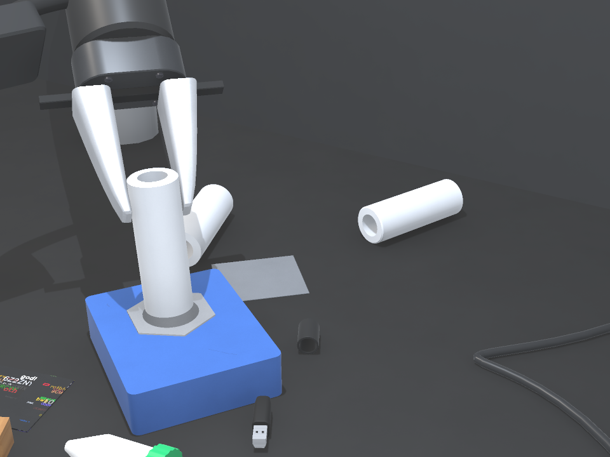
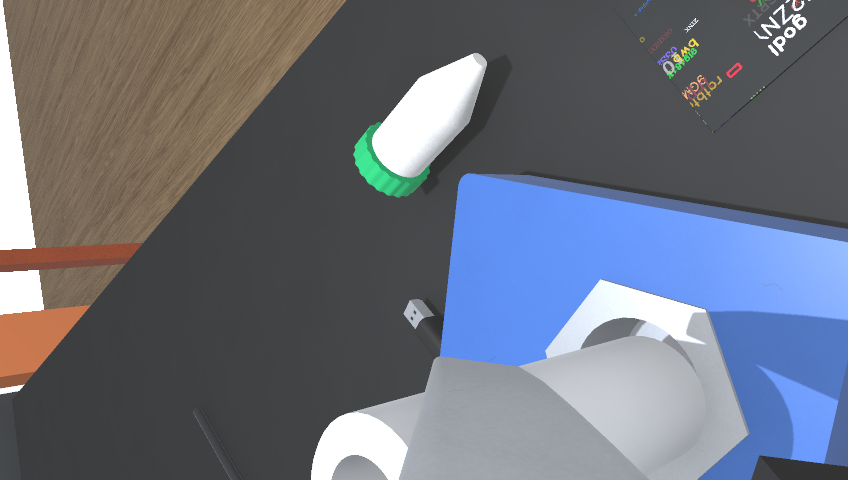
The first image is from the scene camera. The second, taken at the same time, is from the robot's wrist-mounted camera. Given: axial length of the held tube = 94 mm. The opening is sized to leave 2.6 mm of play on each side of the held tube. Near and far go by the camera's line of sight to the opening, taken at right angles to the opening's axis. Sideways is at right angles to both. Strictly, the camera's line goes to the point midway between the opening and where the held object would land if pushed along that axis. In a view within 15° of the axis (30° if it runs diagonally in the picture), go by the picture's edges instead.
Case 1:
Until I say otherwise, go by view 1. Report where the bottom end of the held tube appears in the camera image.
(169, 305)

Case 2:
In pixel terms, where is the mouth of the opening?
(170, 312)

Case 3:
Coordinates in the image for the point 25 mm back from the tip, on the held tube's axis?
(165, 272)

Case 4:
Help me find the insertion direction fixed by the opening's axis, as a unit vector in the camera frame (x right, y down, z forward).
[0.01, 0.89, 0.45]

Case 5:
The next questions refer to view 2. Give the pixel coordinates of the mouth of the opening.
(633, 387)

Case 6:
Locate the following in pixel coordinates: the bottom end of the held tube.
(643, 397)

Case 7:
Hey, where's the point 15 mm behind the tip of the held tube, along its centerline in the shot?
(614, 410)

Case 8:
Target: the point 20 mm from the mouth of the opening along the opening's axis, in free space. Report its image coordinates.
(590, 403)

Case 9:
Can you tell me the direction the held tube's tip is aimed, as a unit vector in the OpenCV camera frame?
[0.72, -0.03, 0.70]

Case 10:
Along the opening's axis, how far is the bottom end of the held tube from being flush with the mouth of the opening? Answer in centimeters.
0.26 cm

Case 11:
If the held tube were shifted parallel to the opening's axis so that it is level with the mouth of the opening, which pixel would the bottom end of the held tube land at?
(649, 395)

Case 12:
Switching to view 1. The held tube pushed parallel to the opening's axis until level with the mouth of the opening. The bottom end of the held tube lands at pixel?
(169, 308)

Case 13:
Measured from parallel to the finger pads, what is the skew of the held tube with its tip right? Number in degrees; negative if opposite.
3

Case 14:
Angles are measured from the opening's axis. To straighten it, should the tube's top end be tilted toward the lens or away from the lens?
Toward the lens, 2 degrees.

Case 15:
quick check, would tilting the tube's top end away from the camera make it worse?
yes

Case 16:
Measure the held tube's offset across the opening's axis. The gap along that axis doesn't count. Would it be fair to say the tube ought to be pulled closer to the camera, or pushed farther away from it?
pulled

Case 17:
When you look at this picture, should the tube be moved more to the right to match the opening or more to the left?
right

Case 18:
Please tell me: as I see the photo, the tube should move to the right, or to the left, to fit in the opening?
To the right
